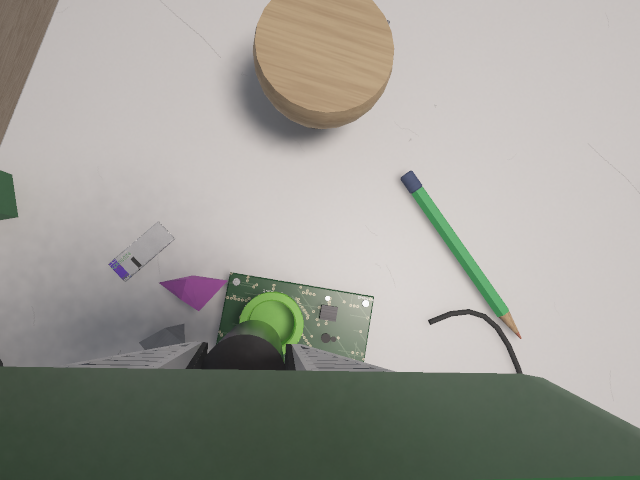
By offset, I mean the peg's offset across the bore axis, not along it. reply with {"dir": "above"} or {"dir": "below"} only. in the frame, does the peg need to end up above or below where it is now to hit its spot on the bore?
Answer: {"dir": "above"}

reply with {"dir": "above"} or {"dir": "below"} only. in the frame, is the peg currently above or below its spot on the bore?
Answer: {"dir": "below"}

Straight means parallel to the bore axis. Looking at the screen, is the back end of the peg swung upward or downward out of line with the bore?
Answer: upward

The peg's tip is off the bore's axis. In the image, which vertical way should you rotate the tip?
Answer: Up

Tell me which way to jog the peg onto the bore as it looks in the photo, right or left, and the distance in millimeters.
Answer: Right, 6.1 millimeters
